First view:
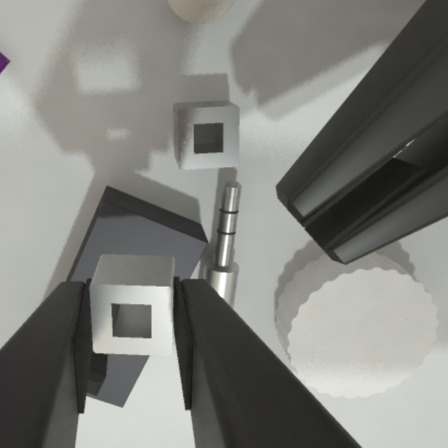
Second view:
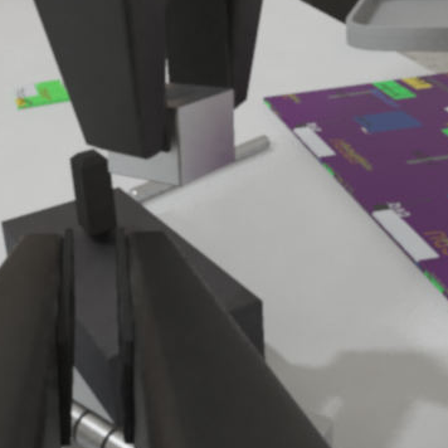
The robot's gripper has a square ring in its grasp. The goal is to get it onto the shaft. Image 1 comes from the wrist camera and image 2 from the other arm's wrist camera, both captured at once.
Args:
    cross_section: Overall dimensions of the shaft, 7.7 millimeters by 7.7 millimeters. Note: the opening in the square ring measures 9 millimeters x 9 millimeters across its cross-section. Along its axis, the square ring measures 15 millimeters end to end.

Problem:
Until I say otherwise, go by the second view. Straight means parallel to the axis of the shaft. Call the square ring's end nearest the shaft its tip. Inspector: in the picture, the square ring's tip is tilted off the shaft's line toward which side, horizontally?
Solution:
Left
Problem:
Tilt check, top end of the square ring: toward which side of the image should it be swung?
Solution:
Left
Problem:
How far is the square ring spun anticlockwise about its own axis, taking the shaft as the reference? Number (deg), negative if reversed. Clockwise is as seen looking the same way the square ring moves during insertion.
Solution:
+24
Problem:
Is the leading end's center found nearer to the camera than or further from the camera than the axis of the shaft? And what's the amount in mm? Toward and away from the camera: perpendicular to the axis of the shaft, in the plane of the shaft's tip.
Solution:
nearer, 37 mm
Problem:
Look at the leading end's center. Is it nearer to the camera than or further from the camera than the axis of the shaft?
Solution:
nearer
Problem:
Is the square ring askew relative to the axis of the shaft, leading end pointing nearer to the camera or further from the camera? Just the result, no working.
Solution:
nearer
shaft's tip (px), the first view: (89, 386)
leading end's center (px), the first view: (138, 287)
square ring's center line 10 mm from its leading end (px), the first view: (133, 309)
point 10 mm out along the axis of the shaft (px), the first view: (86, 410)
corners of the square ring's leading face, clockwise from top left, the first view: (100, 253), (174, 255), (173, 319), (103, 316)
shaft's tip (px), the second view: (88, 153)
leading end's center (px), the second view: (172, 167)
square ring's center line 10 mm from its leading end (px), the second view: (169, 118)
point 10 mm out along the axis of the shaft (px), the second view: (83, 114)
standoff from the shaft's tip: 10 mm
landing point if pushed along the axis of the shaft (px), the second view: (176, 211)
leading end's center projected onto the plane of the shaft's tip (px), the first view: (137, 270)
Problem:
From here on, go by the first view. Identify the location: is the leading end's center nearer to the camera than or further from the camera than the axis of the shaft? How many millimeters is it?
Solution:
nearer, 39 mm
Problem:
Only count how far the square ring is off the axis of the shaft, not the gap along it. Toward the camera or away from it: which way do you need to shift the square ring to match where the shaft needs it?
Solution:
Away
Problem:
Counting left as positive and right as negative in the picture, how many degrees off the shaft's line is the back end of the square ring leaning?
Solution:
6°
